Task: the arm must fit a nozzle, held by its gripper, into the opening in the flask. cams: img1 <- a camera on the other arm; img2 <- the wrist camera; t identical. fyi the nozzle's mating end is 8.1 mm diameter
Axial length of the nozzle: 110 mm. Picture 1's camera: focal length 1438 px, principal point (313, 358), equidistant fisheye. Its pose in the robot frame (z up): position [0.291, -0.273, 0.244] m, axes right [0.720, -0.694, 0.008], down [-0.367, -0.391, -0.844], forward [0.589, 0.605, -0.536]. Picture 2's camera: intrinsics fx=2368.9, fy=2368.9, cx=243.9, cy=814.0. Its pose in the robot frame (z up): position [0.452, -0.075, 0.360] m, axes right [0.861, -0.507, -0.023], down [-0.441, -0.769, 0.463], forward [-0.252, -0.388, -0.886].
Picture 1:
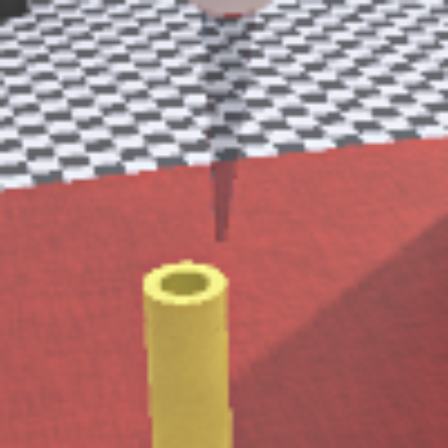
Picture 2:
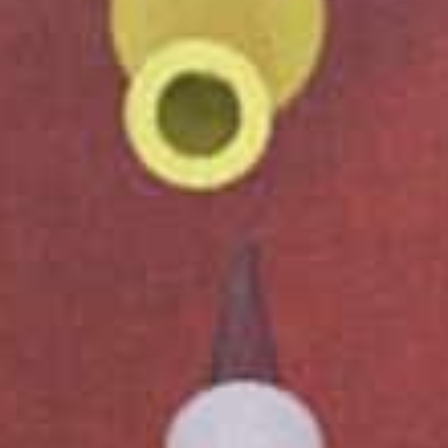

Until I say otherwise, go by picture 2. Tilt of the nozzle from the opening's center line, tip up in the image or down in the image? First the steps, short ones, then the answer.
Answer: Tip at (244, 245)
30 mm back along its center line: (244, 386)
If it were straight, that would be at (235, 336)
The difference has a component of 51.0 px down in the image
At about 11.77 px/mm, that's 51.0 / 11.77 = 4.3 mm
Its tail end leans asin(4.3 / 30) = 8° that way, so its tip points up in the image
Answer: up
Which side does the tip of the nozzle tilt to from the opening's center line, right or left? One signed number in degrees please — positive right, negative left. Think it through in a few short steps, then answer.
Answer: Tip at (244, 245)
30 mm back along its center line: (244, 386)
If it were straight, that would be at (235, 336)
The difference has a component of 8.3 px right
At about 12.07 px/mm, that's 8.3 / 12.07 = 0.7 mm
Its tail end leans asin(0.7 / 30) = 1° that way, so its tip points left
Answer: -1
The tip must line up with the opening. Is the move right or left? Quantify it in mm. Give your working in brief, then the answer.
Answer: Tip at (244, 245), opening at (198, 114)
Gap along the axis ≈ 12.5 mm
Pushed straight in, it lands at (247, 213)
Its miss has a component of 48.6 px right
Scale that way ≈ 10.27 px/mm
Offset = 48.6 / 10.27 = 4.7 mm
Answer: left, 4.7 mm
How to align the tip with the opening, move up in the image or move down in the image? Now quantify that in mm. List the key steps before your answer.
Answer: Tip at (244, 245), opening at (198, 114)
Gap along the axis ≈ 12.5 mm
Pushed straight in, it lands at (247, 213)
Its miss has a component of 98.8 px down in the image
Scale that way ≈ 10.41 px/mm
Offset = 98.8 / 10.41 = 9.5 mm
Answer: up, 9.5 mm
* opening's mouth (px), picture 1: (184, 282)
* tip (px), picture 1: (220, 238)
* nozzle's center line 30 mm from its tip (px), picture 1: (226, 70)
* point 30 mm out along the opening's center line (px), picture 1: (177, 115)
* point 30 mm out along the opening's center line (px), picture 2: (184, 185)
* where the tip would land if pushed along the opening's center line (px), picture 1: (222, 307)
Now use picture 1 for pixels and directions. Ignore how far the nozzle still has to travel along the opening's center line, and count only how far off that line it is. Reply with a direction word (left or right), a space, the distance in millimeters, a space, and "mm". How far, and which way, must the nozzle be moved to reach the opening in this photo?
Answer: left 6.1 mm
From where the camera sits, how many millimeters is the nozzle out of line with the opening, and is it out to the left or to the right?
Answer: 6.1 mm, to the right
